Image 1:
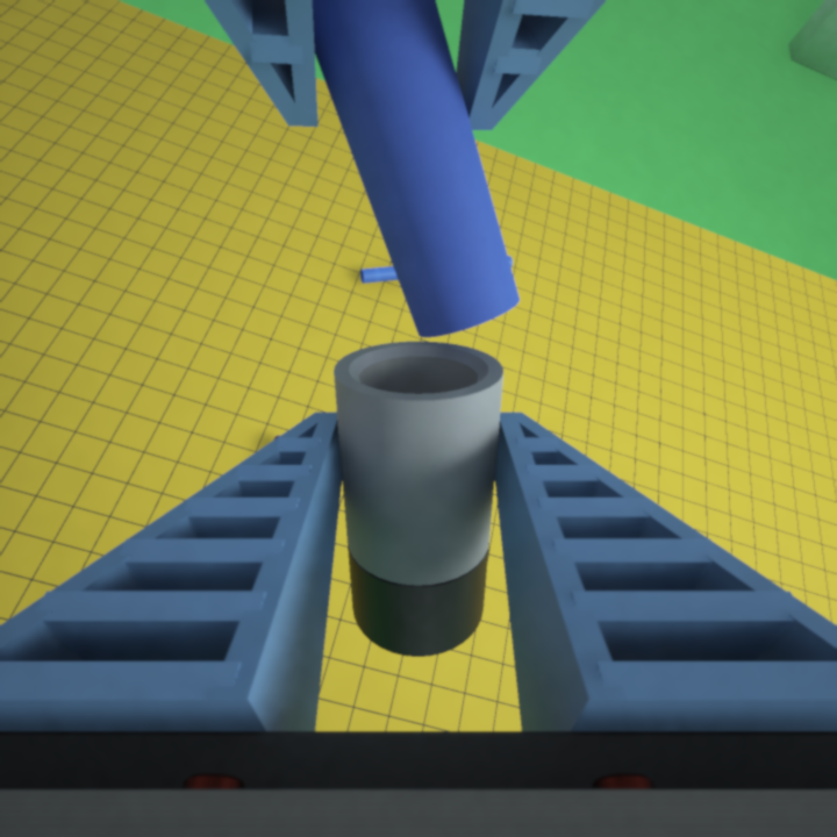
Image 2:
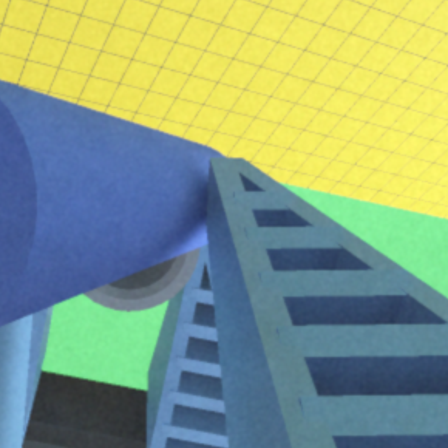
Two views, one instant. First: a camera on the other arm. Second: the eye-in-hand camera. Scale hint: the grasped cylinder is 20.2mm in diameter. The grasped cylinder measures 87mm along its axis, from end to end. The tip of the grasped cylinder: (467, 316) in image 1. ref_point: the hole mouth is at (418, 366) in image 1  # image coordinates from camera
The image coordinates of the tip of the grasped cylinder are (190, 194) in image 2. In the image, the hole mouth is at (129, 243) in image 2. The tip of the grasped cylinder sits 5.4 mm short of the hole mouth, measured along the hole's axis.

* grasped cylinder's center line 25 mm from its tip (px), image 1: (423, 179)
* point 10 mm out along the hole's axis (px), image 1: (418, 308)
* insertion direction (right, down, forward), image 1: [0.00, 0.90, 0.44]
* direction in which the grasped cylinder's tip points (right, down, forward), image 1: [0.34, 0.87, 0.35]
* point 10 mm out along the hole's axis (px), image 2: (130, 254)
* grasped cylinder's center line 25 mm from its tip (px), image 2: (155, 195)
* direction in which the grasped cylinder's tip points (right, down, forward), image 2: [0.32, 0.05, 0.95]
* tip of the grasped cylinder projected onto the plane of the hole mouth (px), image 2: (187, 190)
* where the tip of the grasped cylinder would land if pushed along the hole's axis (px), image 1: (466, 343)

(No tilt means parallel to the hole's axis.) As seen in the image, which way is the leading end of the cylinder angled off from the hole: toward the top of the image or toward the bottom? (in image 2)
bottom

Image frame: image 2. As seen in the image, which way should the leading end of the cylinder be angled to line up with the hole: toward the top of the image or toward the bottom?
top

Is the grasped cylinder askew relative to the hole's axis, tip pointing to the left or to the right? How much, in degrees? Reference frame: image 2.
19° right

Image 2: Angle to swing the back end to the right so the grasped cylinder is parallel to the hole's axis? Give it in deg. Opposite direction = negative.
+19

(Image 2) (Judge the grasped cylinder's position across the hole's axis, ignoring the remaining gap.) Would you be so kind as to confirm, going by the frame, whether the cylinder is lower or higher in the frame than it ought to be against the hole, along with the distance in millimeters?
Higher, 10.9 mm

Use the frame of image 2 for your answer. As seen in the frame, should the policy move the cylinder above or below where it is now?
Below

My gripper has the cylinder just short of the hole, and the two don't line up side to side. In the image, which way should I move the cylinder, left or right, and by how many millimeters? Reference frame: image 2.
Left, 11.7 mm

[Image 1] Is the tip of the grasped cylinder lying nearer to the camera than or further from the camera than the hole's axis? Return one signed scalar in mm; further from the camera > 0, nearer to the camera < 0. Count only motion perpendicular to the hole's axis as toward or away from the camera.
+13.5

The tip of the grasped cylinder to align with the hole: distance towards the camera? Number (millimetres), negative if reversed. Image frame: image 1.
+13.5
